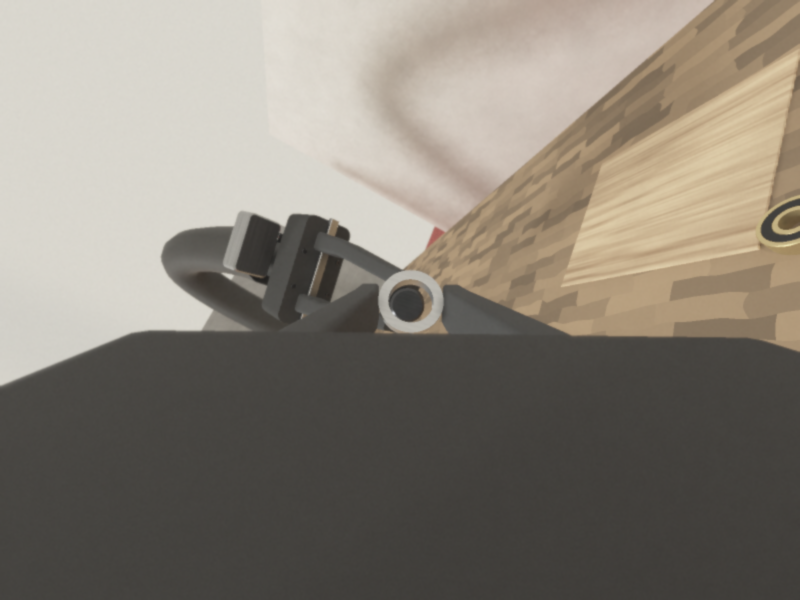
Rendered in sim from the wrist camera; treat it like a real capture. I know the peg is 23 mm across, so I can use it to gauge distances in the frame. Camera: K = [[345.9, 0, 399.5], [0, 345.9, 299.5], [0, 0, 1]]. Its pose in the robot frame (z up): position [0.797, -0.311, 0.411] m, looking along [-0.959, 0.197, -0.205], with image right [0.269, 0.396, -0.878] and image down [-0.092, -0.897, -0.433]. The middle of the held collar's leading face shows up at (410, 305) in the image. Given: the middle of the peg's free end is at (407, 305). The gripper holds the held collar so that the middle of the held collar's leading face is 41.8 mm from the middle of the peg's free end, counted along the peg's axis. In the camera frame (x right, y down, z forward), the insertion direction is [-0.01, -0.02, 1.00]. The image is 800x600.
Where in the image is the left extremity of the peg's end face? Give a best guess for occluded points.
(392, 305)

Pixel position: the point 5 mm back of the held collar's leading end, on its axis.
(410, 302)

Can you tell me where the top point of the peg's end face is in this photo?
(407, 290)

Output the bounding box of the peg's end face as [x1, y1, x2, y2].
[392, 290, 422, 320]

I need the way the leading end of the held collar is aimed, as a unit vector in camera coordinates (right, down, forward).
[-0.01, 0.31, 0.95]

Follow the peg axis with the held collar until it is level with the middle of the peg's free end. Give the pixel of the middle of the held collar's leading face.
(407, 302)

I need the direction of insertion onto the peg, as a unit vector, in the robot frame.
[-0.96, 0.21, -0.18]

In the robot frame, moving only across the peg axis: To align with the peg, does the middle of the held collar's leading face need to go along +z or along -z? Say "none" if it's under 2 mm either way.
none

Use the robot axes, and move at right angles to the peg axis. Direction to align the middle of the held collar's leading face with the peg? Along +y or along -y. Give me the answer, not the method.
-y

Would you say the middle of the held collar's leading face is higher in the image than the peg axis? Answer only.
Yes

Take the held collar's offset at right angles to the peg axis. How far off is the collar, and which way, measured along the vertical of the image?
1.8 mm toward the top

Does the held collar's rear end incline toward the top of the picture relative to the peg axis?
Yes
